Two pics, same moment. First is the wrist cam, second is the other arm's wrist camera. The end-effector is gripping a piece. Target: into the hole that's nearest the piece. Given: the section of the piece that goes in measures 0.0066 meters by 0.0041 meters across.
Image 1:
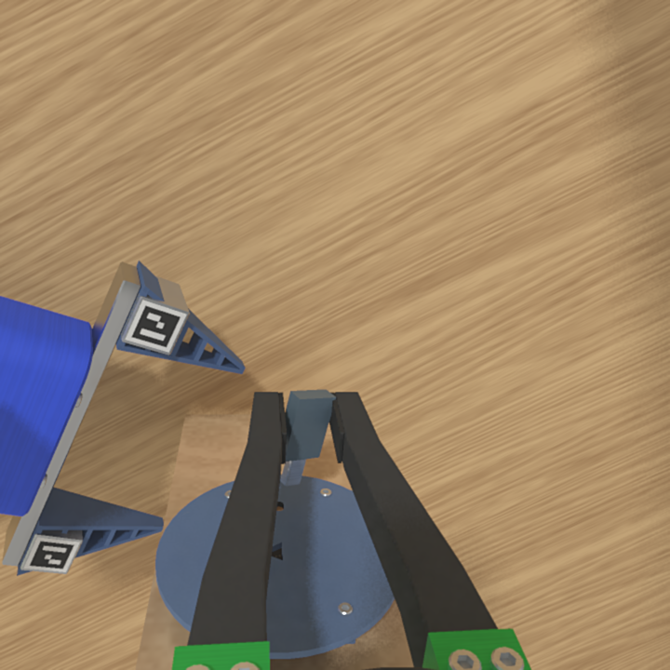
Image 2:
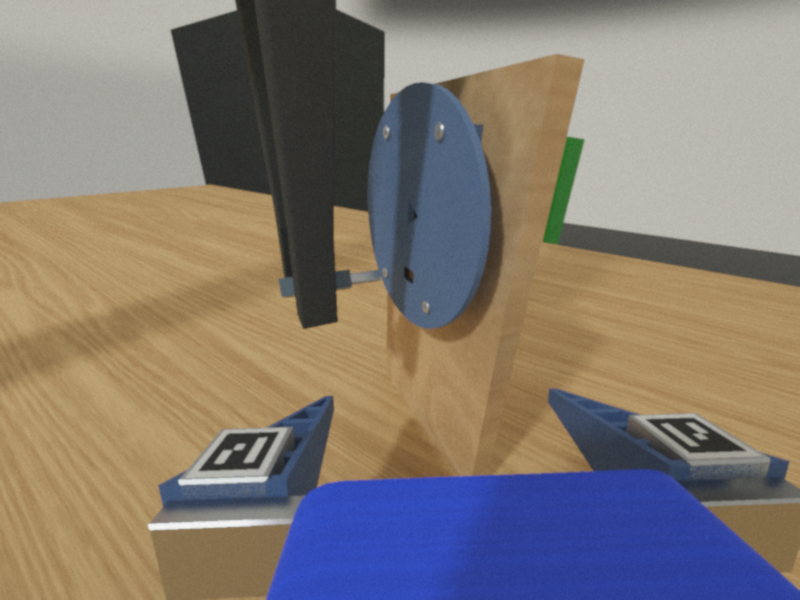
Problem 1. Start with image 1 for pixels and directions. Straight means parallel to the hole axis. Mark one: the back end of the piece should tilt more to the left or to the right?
left
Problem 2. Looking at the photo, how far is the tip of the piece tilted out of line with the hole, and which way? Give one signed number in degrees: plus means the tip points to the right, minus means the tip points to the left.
-11°
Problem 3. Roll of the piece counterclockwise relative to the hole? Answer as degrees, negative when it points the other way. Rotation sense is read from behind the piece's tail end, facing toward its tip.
28
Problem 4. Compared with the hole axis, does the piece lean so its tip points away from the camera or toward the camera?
Toward
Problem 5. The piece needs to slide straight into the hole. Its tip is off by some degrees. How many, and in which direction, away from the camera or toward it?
5 degrees, toward the camera.
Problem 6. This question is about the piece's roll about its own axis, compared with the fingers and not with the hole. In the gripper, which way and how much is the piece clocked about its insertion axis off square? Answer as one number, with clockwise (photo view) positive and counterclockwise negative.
-28°
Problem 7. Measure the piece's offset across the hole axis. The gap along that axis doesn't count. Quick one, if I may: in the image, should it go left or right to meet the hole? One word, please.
left
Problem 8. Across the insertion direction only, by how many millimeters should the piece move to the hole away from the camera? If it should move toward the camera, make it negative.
-1.3 mm
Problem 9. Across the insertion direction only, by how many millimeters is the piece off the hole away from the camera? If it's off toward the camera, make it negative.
+1.3 mm
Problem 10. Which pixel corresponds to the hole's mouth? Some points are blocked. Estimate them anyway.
(273, 506)
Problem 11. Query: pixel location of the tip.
(290, 482)
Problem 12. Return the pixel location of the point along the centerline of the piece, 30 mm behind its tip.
(310, 405)
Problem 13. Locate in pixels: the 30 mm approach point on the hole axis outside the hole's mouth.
(275, 433)
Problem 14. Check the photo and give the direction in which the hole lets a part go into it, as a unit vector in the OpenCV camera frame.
[-0.07, 0.92, 0.39]
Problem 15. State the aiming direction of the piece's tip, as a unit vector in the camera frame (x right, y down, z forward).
[-0.25, 0.92, 0.29]
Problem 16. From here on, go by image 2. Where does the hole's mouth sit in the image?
(408, 275)
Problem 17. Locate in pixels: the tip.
(378, 275)
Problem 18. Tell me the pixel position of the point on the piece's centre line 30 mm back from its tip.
(295, 287)
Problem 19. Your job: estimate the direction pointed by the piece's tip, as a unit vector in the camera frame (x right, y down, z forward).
[0.97, -0.15, 0.21]
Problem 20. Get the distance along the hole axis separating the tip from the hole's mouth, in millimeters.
9.5 mm
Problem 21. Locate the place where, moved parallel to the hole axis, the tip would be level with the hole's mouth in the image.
(401, 272)
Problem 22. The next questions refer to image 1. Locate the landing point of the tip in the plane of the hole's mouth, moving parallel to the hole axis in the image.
(289, 504)
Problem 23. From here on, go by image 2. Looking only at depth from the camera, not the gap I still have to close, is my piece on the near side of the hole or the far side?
It's on the far side.
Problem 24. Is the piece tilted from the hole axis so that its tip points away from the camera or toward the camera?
Toward
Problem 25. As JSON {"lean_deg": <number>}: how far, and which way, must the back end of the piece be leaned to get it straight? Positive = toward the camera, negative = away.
{"lean_deg": 12}
